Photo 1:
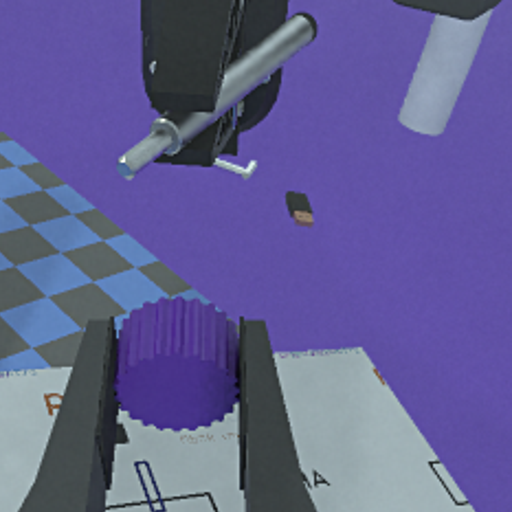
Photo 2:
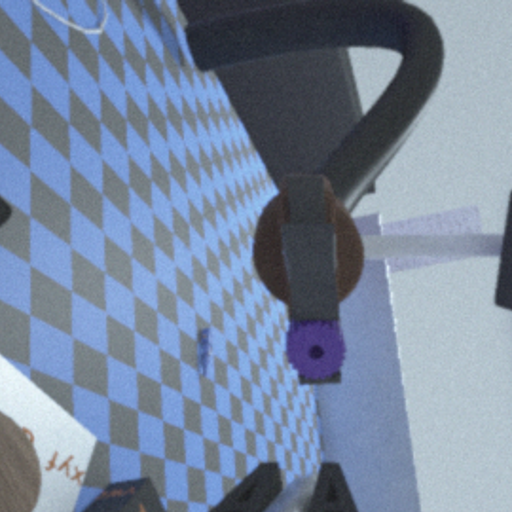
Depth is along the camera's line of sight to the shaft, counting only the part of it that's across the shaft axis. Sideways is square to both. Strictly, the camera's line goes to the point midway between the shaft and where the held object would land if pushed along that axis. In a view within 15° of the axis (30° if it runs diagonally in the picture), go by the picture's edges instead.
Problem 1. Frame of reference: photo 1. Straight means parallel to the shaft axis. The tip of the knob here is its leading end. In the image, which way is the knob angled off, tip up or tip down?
Tip up

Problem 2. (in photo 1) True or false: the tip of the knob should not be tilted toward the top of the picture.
True

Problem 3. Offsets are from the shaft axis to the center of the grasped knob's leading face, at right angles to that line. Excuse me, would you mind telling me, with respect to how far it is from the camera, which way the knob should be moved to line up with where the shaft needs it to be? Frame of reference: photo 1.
Farther from the camera

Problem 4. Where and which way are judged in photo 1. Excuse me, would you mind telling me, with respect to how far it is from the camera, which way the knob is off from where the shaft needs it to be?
Too near the camera

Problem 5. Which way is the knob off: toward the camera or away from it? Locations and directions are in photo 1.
Toward the camera, 24.5 mm.

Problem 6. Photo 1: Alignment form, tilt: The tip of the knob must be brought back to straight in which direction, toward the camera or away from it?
The tip must be brought back 13° toward the camera.

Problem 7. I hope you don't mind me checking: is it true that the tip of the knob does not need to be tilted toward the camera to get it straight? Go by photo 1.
No

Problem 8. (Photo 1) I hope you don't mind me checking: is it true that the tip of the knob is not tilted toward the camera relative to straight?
Yes

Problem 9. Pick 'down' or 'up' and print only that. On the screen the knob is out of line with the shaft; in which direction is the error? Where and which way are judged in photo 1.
down

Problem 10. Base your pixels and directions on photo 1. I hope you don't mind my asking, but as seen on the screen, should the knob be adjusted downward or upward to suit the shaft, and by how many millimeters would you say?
Upward, 34.9 mm

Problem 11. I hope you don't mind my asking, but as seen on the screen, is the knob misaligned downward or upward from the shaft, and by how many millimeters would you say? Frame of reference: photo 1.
Downward, 34.9 mm
